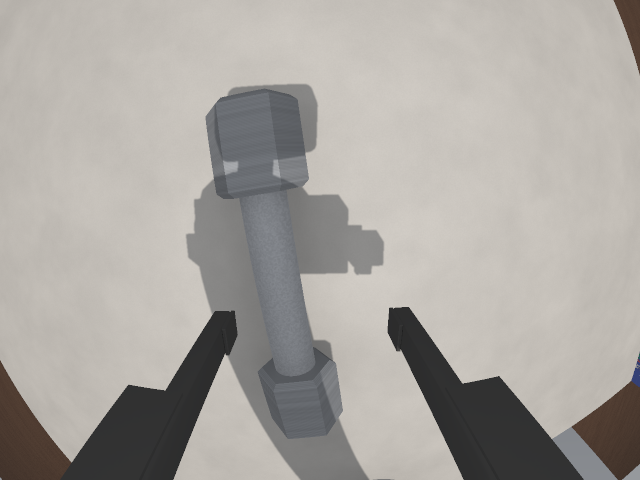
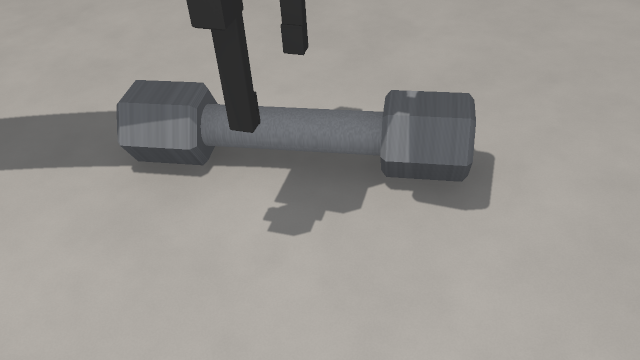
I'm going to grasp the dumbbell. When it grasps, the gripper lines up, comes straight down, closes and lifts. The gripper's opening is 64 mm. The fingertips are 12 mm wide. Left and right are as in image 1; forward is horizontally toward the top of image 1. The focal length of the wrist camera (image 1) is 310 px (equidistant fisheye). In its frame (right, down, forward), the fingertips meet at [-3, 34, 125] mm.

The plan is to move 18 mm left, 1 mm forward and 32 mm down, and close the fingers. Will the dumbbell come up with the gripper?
No

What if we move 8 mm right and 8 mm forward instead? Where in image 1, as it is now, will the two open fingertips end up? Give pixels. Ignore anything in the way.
[253, 305] and [408, 301]

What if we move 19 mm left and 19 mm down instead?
[207, 303] and [339, 303]
